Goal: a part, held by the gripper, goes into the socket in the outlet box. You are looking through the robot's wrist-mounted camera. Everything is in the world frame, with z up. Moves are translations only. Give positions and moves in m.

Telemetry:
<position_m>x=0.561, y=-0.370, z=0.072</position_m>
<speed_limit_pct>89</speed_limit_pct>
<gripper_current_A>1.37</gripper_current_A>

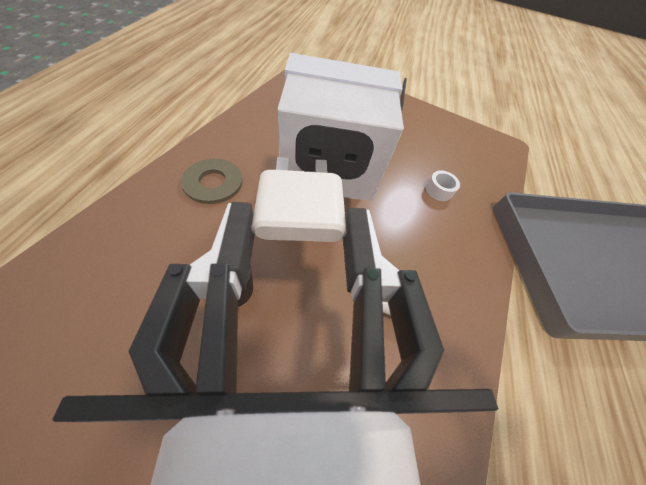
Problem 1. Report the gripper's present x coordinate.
0.561 m
